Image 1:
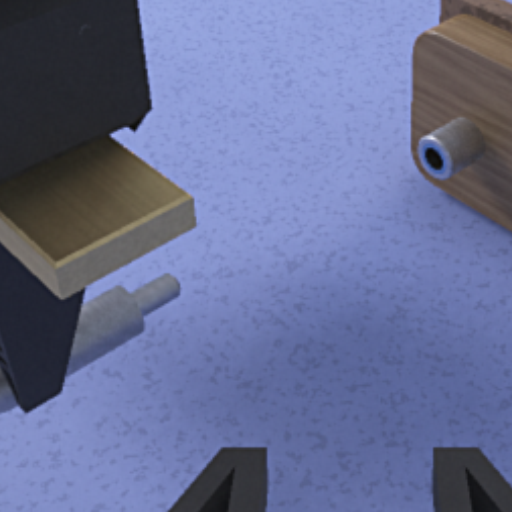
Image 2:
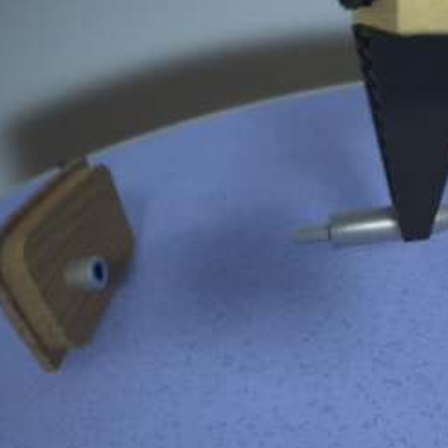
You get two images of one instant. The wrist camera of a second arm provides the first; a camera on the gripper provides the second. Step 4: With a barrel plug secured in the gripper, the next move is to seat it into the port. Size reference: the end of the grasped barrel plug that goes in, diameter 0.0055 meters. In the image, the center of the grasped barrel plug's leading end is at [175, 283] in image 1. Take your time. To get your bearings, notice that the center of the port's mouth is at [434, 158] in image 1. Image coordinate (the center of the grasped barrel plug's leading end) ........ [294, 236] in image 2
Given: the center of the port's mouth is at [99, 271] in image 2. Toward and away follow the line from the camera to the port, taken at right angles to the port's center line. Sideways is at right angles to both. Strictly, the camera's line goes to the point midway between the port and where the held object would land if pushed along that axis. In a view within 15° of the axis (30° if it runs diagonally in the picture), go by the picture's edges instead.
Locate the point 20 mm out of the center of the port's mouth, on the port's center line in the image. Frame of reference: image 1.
[373, 194]
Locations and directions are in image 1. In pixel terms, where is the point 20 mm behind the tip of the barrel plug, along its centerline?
[89, 331]
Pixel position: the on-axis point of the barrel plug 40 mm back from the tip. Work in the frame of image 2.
[427, 218]
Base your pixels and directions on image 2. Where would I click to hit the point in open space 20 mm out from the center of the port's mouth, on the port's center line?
[145, 263]
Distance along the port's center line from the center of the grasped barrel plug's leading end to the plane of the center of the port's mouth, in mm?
72.4 mm
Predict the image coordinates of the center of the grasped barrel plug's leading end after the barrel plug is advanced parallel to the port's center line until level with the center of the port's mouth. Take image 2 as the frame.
[91, 269]
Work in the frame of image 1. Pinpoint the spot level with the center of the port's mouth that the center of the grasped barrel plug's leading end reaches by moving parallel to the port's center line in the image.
[424, 141]
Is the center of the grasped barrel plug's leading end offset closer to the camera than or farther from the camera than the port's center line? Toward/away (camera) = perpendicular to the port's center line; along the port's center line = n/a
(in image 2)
Closer
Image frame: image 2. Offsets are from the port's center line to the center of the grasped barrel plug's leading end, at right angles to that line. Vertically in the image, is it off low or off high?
High
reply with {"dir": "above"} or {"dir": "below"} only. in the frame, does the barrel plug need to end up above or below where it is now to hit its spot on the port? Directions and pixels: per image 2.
{"dir": "below"}
